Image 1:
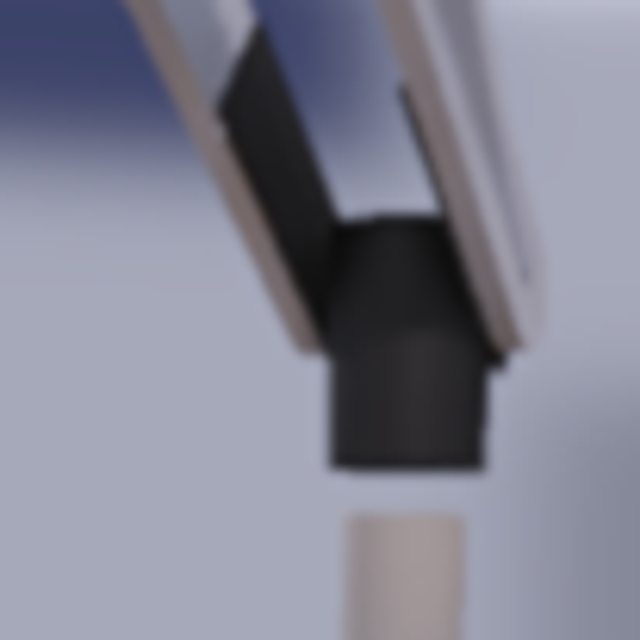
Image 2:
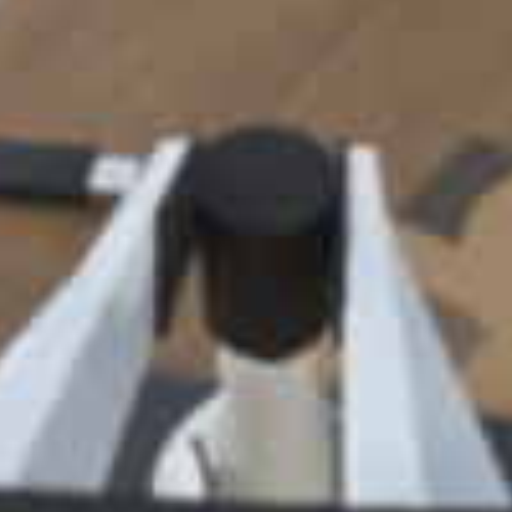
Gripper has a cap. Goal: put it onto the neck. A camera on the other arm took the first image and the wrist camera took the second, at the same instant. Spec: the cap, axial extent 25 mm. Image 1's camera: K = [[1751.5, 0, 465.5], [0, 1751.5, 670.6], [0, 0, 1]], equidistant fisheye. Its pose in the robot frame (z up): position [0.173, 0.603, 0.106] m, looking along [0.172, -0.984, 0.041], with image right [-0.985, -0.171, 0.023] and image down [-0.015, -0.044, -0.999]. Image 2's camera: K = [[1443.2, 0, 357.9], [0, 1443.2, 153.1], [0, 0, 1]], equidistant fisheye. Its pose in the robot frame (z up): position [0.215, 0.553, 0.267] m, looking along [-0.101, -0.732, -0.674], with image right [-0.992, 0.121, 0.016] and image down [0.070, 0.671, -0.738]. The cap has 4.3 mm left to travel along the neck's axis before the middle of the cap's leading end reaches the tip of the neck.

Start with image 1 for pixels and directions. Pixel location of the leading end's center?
(406, 471)
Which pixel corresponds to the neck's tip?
(404, 514)
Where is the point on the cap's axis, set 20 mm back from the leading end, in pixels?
(410, 273)
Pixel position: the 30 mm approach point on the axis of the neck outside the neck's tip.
(411, 217)
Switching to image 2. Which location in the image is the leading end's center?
(267, 308)
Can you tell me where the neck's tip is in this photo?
(267, 330)
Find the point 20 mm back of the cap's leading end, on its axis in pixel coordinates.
(265, 203)
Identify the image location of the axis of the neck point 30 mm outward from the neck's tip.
(265, 171)
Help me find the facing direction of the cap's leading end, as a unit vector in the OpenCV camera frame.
[-0.04, 0.68, 0.73]
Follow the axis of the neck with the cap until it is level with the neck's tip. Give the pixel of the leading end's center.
(267, 329)
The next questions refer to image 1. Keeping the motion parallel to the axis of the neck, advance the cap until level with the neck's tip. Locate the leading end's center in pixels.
(405, 514)
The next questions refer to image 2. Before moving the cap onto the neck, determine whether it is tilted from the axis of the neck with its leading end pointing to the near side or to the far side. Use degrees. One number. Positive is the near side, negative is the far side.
0
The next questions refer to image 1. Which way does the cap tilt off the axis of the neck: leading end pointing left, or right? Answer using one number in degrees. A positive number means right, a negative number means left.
0
